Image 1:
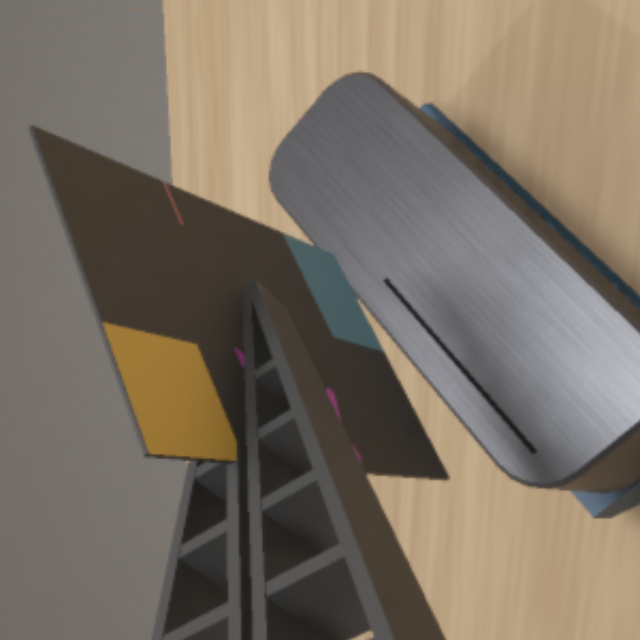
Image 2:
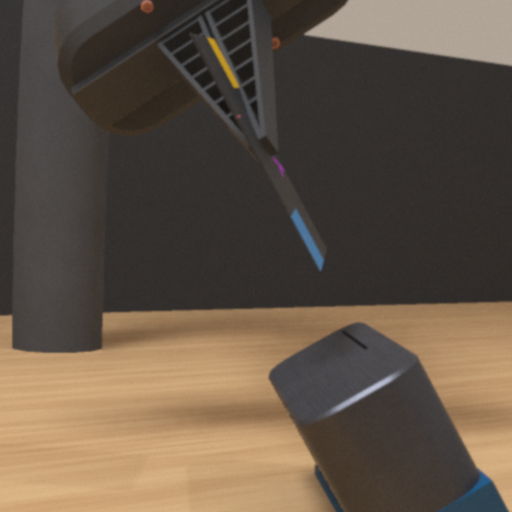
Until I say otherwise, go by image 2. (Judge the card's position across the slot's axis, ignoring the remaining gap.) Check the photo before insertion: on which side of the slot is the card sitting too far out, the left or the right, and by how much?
The right, 3.6 mm
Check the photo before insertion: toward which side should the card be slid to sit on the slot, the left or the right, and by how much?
The left, 3.6 mm
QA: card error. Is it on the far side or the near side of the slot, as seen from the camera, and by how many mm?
Far side, 2.3 mm
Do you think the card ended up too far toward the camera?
No
